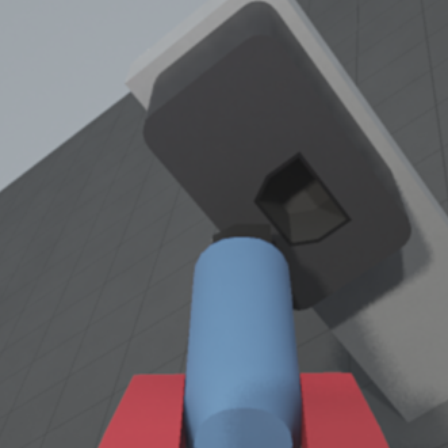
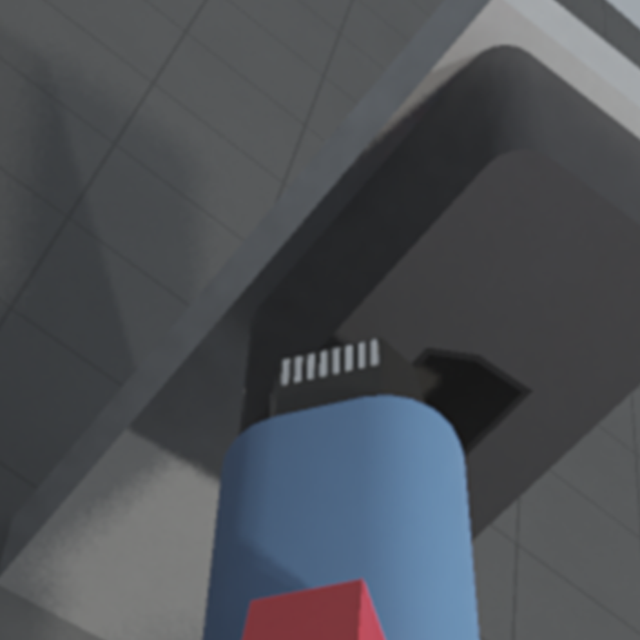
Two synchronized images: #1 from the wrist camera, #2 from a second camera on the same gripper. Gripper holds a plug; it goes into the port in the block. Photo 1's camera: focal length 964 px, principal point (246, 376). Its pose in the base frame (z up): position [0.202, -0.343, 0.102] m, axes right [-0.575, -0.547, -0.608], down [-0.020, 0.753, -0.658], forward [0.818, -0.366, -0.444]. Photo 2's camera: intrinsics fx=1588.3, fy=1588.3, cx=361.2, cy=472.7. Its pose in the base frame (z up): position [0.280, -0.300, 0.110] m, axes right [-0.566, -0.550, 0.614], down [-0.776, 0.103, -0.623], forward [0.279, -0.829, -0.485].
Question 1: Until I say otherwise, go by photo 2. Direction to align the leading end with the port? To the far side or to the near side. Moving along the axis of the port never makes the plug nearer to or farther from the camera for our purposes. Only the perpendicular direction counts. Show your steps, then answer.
Photo 2: leading end at (344, 389), port at (437, 412)
Photo 1: leading end at (241, 260), port at (298, 205)
Let g be the gap along the axis, d the offset away from photo 2's camera, and s the offset to the right in photo 2
s ≈ -8.0 mm
In photo 2 it looks -2.5 mm out along the axis: 0.59 g + 0.81 d + 0.04 s = -2.5
In photo 1 it looks -9.8 mm across the axis (right is positive): 0.93 d + 0.37 s = -9.8
Solving: g = 6.4 mm, d = -7.4 mm
Answer: Far side
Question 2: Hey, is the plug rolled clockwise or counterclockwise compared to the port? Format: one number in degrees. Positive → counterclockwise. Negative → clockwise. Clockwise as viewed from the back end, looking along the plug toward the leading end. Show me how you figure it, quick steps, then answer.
Across its leading end, its midline runs from (273, 404) to (416, 373)
Matched to the port, that would run from (300, 436) to (390, 340)
So it's rolled about 37° clockwise
Answer: -37
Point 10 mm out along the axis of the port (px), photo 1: (302, 233)
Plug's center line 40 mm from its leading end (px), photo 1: (242, 413)
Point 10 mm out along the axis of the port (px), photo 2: (441, 481)
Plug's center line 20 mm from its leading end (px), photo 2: (342, 544)
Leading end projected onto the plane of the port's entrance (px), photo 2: (345, 346)
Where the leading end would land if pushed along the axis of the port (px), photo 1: (241, 241)
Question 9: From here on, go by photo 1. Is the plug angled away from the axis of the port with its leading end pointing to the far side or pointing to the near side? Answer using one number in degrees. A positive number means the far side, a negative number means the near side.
0
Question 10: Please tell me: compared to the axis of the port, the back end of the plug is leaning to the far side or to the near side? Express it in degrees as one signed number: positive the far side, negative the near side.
0
